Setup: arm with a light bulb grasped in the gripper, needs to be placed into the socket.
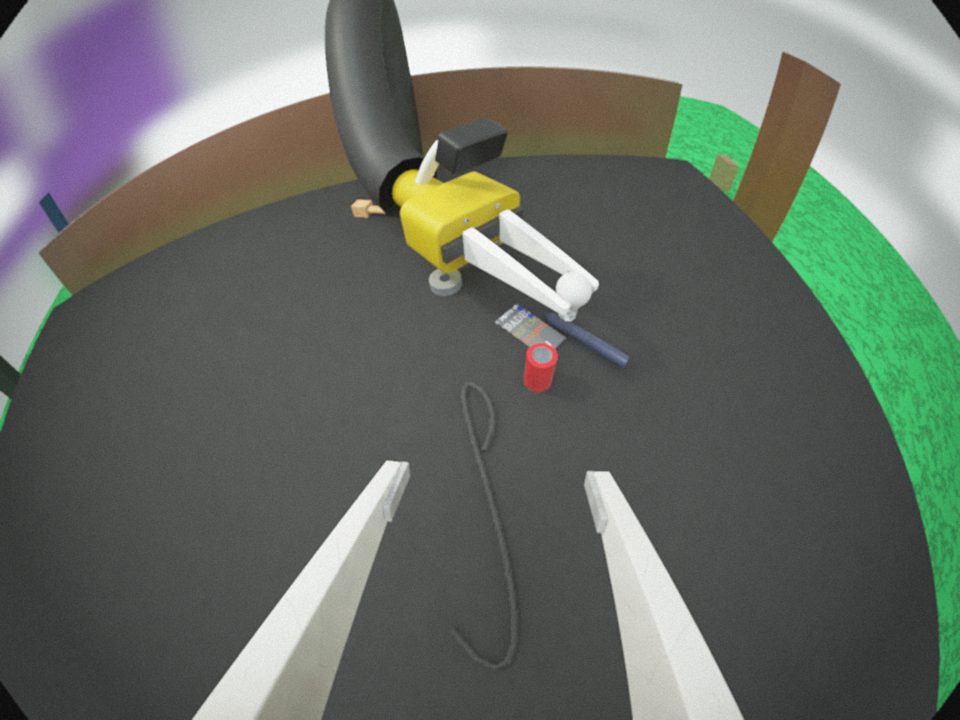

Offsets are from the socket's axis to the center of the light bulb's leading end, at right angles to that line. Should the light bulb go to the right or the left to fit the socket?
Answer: It should go to the left.
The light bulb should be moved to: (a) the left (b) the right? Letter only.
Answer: a
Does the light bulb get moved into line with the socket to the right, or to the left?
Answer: left
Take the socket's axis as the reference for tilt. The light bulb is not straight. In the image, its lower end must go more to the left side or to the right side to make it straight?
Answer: right
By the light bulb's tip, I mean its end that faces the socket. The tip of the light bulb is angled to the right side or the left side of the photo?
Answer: It is angled to the left side.
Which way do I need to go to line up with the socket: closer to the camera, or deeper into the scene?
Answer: Closer to the camera.
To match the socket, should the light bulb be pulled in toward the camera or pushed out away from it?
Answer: Pulled in
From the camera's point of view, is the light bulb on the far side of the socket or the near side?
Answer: The far side
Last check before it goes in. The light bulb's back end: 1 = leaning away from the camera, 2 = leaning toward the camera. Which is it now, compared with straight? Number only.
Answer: 2
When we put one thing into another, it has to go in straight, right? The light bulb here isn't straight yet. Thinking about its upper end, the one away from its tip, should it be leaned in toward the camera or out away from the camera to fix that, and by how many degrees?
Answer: Out away from the camera, 2.8 degrees.
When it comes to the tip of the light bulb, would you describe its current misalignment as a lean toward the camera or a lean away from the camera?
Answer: Away
